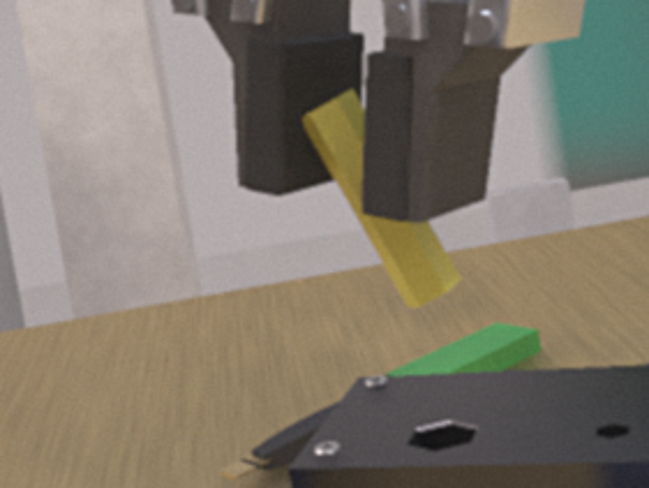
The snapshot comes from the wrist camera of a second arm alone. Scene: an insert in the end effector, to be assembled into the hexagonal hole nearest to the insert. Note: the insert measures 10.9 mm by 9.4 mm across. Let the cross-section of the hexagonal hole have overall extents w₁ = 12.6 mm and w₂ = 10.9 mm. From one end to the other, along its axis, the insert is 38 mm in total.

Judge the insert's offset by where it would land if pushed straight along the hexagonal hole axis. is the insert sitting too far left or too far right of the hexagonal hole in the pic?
too far right

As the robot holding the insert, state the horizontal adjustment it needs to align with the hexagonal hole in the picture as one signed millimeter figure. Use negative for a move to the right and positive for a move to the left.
+2.5 mm

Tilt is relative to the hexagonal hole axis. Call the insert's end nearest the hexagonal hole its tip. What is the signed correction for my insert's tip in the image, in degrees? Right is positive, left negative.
-21°

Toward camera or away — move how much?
7.0 mm toward the camera.

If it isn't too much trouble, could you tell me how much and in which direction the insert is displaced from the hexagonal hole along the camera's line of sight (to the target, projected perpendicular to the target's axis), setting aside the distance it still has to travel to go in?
7.0 mm away from the camera

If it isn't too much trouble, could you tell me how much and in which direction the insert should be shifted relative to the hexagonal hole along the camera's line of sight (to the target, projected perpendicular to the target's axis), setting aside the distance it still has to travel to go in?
7.0 mm toward the camera

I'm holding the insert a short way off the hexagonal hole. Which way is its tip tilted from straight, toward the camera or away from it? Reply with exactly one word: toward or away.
toward

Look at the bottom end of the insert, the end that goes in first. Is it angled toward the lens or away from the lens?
toward

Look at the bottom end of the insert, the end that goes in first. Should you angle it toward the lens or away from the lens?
away
